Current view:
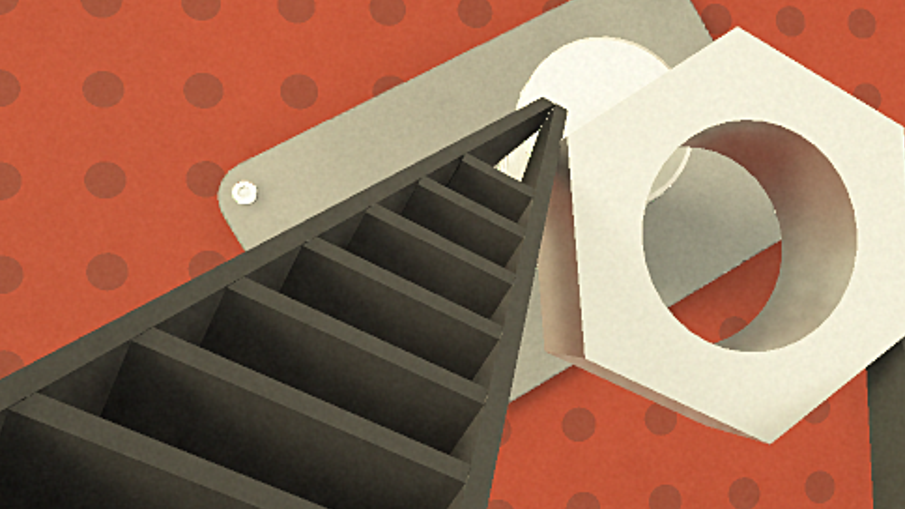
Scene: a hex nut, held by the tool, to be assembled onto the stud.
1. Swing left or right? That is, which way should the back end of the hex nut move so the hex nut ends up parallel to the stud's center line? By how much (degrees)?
Left, 5 degrees
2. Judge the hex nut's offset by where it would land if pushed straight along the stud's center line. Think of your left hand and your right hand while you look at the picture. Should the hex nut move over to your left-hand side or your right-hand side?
It should move over to the left-hand side.
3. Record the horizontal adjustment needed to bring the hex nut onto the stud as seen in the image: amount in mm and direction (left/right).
8.7 mm left
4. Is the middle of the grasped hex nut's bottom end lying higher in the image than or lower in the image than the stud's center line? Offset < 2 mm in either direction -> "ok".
Lower
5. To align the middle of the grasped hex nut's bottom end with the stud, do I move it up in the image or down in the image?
Up
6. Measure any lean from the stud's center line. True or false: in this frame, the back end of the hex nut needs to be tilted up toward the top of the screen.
True
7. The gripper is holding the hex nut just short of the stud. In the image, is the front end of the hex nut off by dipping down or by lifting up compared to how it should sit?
up
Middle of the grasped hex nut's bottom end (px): [691, 246]
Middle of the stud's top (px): [609, 121]
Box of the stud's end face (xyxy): [526, 40, 689, 203]
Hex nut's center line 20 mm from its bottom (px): [752, 236]
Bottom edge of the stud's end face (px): [609, 203]
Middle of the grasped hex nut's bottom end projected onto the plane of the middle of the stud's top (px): [674, 255]
